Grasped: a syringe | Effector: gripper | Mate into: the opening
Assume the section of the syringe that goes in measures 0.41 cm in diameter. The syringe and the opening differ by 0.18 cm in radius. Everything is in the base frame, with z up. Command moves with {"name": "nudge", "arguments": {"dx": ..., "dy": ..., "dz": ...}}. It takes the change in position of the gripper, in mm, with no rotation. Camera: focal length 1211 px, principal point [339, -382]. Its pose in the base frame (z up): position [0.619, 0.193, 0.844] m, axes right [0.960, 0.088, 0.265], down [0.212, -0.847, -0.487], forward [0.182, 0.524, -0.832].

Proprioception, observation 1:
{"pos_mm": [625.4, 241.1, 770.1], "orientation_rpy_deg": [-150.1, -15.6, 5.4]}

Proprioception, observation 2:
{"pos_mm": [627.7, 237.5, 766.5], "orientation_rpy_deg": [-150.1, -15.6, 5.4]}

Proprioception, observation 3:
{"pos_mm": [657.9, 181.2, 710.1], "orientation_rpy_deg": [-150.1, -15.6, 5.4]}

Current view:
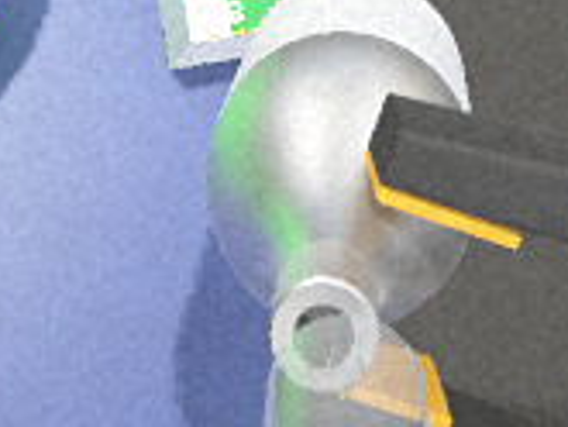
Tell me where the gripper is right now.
[657.9, 181.2, 710.1]
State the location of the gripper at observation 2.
[627.7, 237.5, 766.5]
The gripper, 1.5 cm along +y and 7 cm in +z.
{"name": "nudge", "arguments": {"dx": 0.0, "dy": 15.0, "dz": 70.0}}
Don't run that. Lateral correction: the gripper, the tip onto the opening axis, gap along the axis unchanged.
{"name": "nudge", "arguments": {"dx": -2.2, "dy": -2.9, "dz": -2.3}}
